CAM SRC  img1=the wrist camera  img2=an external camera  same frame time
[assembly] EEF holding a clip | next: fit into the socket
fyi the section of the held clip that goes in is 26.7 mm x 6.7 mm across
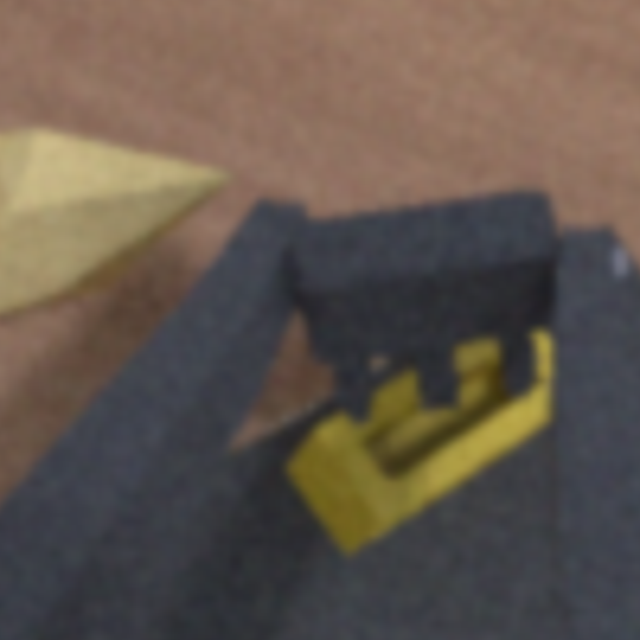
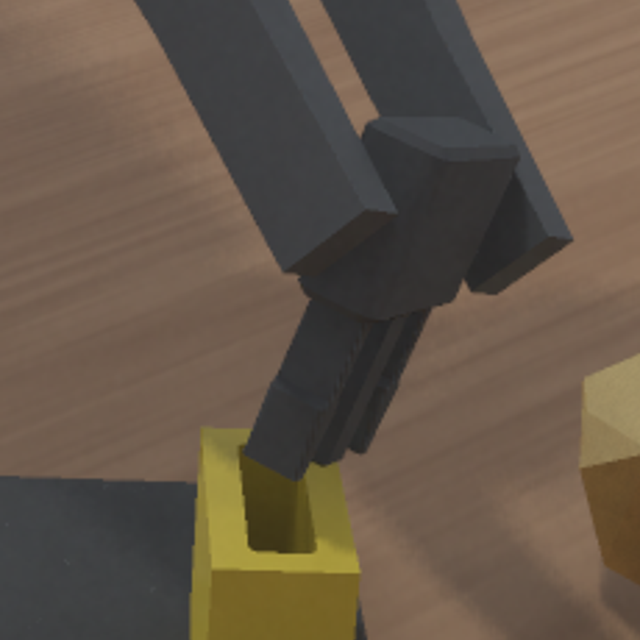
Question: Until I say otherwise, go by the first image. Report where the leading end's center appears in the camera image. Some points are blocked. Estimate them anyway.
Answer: (437, 390)
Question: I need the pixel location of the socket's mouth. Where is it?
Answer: (454, 410)
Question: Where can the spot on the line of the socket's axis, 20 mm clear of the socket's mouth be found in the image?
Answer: (495, 371)
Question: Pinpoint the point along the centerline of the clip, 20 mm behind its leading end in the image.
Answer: (430, 314)
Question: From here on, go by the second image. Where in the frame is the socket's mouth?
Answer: (275, 495)
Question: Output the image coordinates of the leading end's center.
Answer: (306, 452)
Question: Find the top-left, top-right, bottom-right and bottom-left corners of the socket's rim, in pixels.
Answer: (236, 442), (300, 445), (318, 554), (248, 552)
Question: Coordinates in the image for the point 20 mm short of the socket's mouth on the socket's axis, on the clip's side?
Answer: (288, 326)
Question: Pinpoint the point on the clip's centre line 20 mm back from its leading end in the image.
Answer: (380, 287)
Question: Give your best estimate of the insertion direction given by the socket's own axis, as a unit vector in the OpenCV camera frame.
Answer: [-0.03, 0.89, 0.45]
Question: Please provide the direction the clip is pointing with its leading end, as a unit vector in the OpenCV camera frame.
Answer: [-0.36, 0.87, 0.33]
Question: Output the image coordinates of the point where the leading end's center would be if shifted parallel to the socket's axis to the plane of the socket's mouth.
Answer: (303, 489)
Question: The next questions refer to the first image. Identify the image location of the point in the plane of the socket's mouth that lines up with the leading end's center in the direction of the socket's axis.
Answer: (429, 398)
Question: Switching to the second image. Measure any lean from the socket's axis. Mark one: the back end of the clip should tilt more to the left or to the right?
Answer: left
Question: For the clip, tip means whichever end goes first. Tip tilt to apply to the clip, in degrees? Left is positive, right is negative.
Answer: -19°
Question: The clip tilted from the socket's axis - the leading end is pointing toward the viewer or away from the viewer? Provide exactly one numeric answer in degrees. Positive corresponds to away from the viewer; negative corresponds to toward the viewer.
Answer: -8
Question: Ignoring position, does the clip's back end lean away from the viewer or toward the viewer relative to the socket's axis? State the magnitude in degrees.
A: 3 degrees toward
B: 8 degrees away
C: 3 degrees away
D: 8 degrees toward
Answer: B
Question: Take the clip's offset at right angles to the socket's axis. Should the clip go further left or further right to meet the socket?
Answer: left
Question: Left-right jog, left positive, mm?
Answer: 3.0 mm
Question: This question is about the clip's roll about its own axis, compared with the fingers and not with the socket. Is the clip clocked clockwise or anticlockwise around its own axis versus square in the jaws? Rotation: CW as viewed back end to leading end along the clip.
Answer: Anticlockwise
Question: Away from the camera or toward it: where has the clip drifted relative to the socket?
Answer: Away from it
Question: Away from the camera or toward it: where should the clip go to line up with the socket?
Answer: Toward it
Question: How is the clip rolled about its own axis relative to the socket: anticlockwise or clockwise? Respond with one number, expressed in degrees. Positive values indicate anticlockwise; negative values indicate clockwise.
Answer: -28
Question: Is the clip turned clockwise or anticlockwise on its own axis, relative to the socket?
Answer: Clockwise
